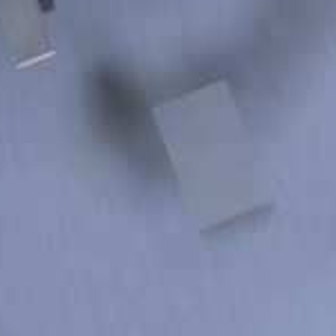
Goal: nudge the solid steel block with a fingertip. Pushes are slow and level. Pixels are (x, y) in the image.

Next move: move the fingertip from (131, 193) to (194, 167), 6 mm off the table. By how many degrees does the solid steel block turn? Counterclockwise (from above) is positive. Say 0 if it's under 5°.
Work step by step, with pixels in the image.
In the image, it goes mostly right.
The center of mass is at (214, 158).
The push's line passes through the center of mass.
Pushing right, through the center of mass, slides it with almost no turn.
Answer: 0
